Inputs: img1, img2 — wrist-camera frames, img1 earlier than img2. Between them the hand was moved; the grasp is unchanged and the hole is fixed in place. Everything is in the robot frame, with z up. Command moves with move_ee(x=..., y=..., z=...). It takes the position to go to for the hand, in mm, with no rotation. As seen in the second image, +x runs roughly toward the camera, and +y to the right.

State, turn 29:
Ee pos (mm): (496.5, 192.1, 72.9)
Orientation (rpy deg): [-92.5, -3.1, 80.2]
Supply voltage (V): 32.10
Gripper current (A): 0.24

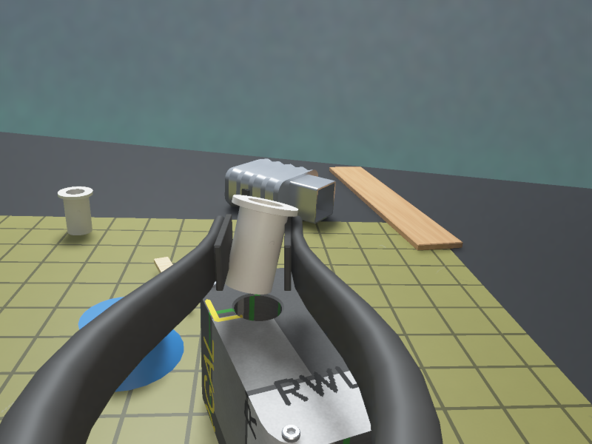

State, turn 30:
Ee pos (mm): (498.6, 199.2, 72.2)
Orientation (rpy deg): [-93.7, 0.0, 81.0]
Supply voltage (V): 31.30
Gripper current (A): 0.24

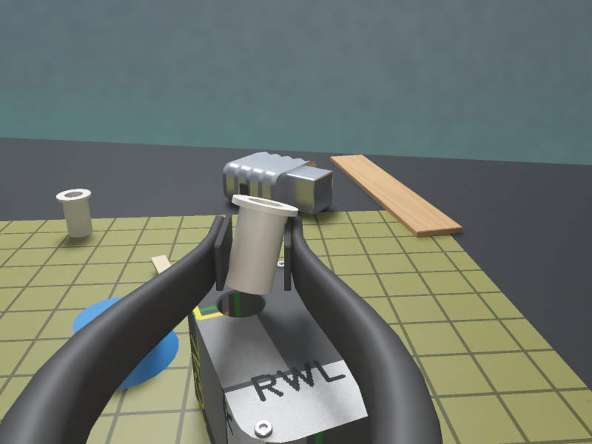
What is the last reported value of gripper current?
0.24 A

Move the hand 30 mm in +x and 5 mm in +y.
move_ee(x=528.6, y=204.2, z=72.2)

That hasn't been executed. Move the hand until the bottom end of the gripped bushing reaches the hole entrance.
move_ee(x=491.8, y=197.0, z=61.4)
